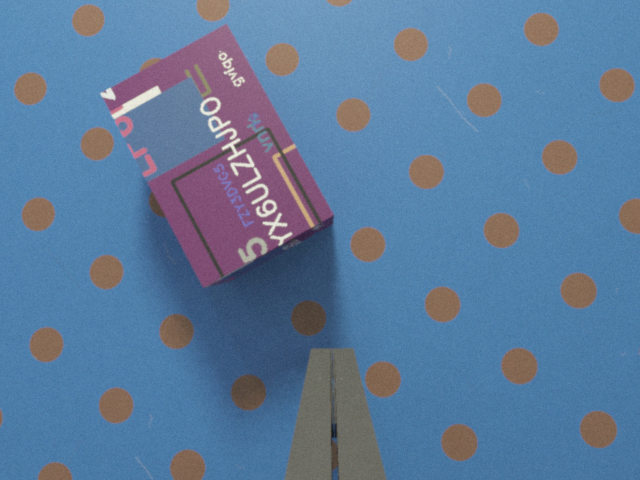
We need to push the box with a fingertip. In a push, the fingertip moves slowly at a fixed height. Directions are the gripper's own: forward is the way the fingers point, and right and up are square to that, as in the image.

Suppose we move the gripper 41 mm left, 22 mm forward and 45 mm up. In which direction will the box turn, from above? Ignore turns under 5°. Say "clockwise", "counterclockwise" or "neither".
clockwise

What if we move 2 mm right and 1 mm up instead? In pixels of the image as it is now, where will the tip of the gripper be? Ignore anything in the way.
[337, 352]
